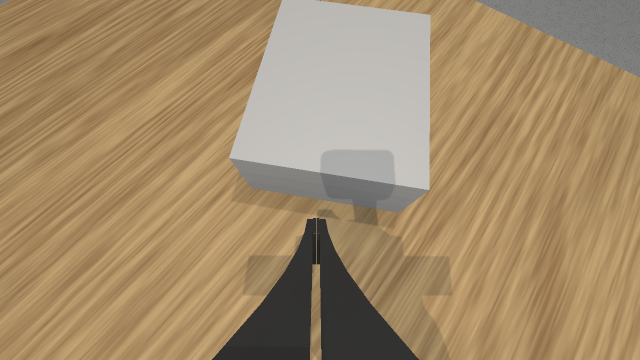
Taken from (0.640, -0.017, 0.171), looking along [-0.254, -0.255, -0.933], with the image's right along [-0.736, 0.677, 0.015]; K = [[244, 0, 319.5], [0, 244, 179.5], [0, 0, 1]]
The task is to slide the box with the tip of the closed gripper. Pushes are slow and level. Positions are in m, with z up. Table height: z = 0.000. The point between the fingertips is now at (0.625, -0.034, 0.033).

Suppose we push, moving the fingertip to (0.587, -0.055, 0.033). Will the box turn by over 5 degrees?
No.

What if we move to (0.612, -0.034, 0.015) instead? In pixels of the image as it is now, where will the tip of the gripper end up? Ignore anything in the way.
(331, 222)

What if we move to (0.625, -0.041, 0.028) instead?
(307, 223)

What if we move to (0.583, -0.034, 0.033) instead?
(368, 183)
